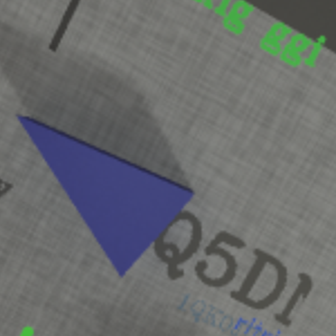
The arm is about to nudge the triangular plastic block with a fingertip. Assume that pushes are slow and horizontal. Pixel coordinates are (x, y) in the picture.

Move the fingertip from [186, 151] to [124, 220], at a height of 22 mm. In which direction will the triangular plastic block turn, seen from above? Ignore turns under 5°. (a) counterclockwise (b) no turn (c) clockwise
c
